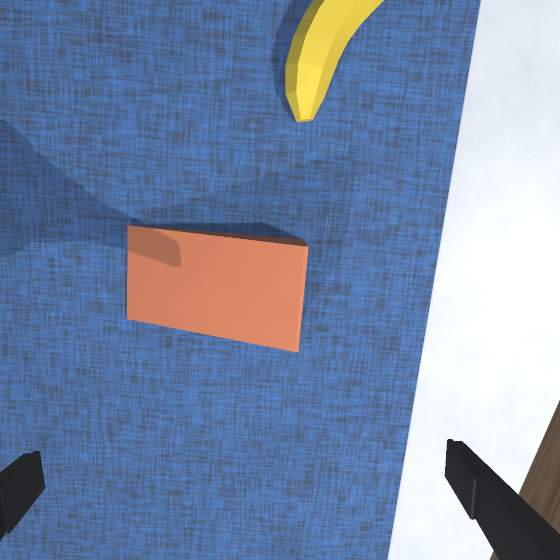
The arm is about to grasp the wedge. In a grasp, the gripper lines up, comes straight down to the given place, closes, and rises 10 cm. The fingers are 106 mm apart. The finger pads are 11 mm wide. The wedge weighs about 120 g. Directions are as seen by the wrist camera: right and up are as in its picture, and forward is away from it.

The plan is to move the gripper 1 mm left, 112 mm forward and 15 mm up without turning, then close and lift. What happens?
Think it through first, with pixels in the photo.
Open fingertips: (162, 345) and (359, 339)
Their height above the table: 42 mm
Way in: clear.
Between the pads: nothing. They close 4 mm short of it.
Answer: The fingers miss it, and close on air.
